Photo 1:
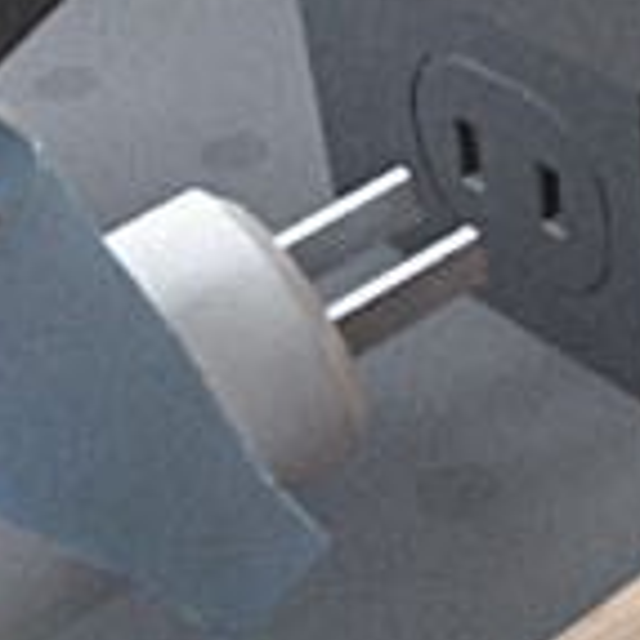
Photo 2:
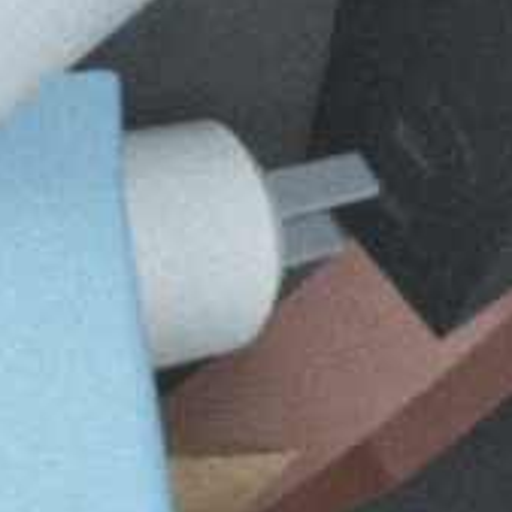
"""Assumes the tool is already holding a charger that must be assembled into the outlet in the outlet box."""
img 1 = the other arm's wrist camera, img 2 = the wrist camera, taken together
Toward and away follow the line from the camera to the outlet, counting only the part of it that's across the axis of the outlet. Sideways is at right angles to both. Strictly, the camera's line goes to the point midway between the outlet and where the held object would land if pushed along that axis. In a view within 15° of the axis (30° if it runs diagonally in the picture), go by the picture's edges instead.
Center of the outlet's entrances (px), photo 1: (508, 176)
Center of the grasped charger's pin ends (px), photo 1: (447, 221)
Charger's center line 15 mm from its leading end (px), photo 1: (322, 293)
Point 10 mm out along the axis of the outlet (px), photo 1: (435, 218)
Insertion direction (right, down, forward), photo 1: [0.71, -0.48, 0.51]
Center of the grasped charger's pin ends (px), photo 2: (351, 202)
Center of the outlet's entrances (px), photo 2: (404, 175)
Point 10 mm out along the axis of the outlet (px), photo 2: (350, 203)
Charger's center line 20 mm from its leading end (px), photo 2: (223, 234)
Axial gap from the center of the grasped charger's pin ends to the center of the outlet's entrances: 9.2 mm
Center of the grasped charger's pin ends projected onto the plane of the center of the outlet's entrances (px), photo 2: (400, 177)
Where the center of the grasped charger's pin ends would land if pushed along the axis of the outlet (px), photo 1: (514, 183)

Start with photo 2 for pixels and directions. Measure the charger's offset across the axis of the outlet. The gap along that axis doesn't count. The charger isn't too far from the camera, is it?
Yes, it is.

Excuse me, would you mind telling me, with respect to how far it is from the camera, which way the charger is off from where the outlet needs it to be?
Too far from the camera

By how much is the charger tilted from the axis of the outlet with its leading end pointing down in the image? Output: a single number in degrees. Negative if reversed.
10

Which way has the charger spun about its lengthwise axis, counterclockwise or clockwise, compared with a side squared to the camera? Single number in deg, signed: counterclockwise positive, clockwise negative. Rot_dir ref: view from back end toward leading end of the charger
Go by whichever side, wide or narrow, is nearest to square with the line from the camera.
32
